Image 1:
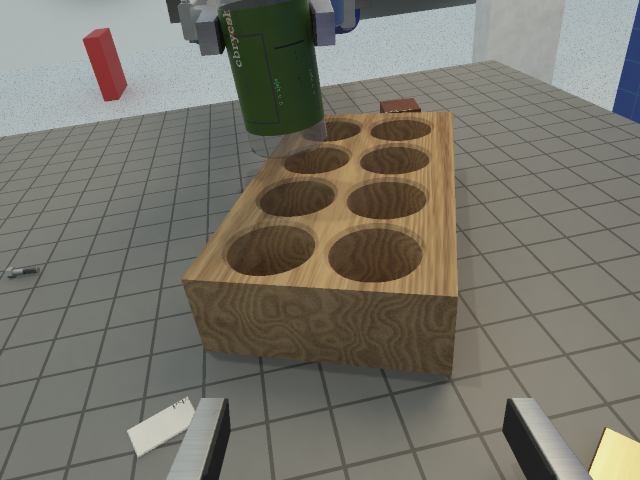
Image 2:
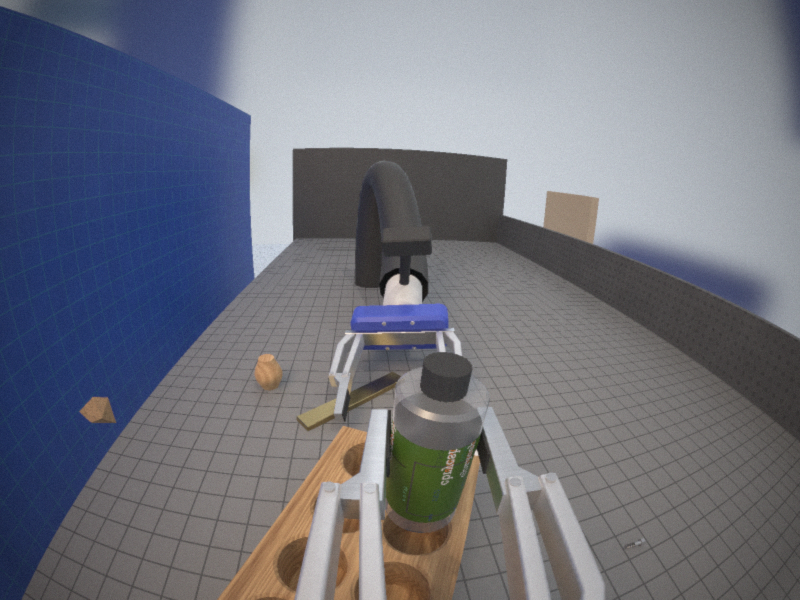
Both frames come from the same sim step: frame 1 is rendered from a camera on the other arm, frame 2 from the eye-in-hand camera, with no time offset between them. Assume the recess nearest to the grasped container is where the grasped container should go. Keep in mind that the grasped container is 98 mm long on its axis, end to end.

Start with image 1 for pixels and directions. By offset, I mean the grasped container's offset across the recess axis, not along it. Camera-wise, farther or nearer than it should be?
Farther
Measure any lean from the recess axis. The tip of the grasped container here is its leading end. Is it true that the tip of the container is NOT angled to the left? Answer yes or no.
yes
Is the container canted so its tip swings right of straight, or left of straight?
Right
